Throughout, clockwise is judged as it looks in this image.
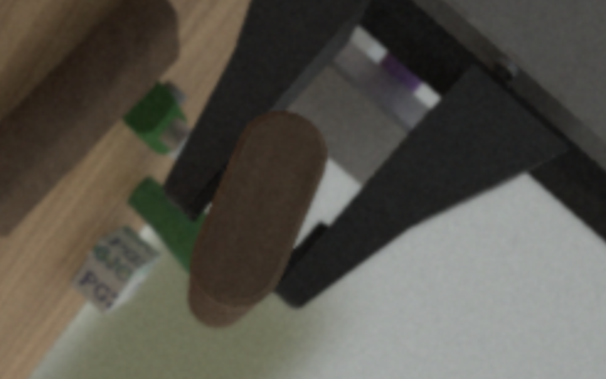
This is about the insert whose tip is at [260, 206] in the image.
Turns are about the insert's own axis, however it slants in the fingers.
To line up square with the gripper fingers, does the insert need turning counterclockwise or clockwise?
Clockwise
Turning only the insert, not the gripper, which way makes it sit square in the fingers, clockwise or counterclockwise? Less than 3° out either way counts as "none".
Clockwise
